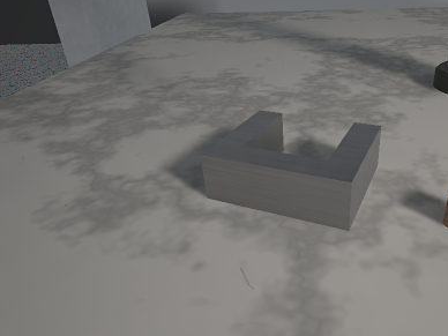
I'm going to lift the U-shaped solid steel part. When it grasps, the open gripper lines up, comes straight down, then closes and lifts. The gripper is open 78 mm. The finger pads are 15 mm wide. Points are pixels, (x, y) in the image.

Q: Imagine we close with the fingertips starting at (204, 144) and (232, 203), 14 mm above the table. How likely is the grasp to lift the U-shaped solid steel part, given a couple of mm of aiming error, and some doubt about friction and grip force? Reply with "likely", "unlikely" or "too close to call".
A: unlikely
